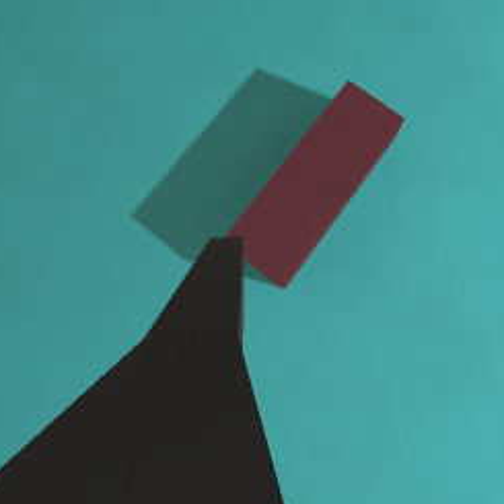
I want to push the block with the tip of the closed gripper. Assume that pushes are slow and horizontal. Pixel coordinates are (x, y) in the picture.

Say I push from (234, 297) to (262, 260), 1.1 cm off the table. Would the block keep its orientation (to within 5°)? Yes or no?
Yes
